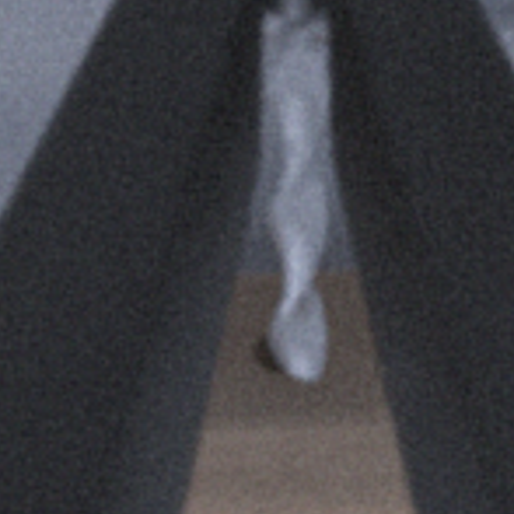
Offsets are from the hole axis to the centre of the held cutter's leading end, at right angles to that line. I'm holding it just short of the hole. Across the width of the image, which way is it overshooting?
To the right.

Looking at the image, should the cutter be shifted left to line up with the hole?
Yes

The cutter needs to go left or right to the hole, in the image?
Left

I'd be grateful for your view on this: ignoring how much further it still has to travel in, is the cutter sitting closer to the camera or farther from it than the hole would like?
closer

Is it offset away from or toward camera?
Toward

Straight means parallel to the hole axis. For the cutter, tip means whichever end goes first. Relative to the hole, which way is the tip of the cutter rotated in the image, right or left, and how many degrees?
Left, 2 degrees

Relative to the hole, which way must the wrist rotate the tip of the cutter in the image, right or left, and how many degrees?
Right, 2 degrees

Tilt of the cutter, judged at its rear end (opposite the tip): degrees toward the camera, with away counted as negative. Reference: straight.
-6°
